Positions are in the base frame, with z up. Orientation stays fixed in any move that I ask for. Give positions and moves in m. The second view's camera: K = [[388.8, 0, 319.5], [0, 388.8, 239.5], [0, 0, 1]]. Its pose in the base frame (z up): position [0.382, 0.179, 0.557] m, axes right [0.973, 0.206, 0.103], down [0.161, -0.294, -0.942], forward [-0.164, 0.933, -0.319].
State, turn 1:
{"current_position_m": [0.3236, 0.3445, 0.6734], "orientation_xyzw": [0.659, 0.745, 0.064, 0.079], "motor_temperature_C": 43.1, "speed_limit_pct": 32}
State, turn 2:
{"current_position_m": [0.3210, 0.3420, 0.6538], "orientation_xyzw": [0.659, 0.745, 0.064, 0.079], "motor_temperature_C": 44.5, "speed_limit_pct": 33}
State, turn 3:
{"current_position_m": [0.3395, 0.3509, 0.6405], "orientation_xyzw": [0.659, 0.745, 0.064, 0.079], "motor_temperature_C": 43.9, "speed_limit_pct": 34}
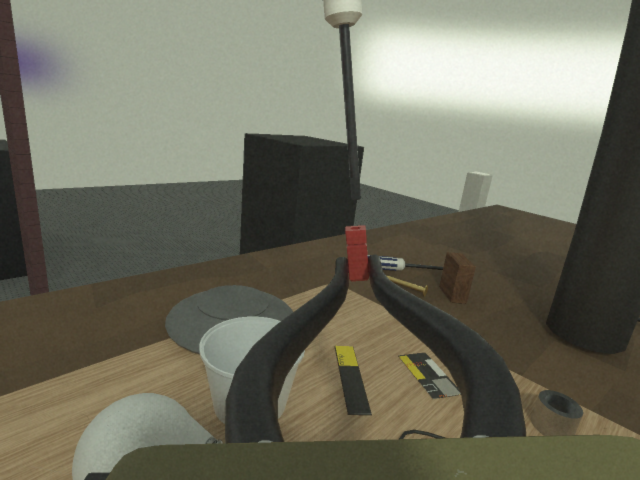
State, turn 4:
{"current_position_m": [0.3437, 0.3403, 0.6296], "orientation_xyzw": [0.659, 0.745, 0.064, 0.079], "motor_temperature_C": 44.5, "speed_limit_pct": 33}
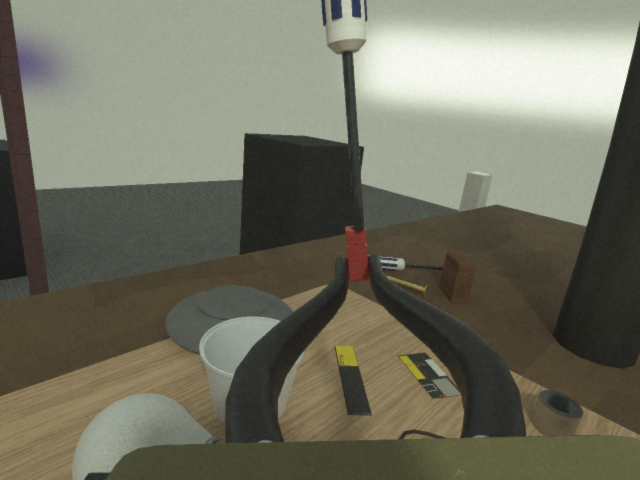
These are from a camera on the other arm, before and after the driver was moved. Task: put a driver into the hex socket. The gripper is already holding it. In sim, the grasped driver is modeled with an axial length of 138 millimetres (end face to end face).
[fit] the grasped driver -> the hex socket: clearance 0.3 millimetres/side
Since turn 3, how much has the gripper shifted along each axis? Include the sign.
[0.0042, -0.0106, -0.0109]
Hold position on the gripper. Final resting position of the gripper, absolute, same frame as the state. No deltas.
[0.3437, 0.3403, 0.6296]
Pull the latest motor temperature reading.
44.5 C
